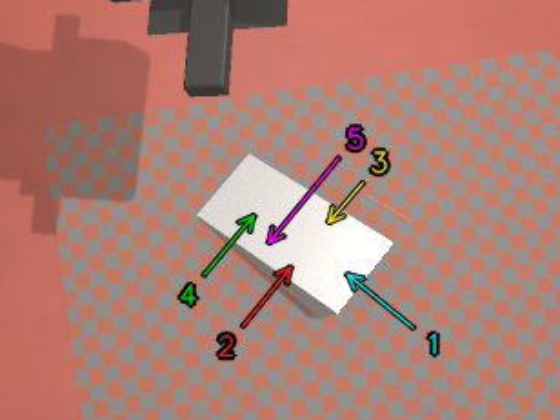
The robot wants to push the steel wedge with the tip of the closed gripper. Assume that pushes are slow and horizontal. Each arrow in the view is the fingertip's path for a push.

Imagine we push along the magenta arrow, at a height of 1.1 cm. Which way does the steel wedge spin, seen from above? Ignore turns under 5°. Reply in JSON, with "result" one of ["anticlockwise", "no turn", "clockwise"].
{"result": "anticlockwise"}
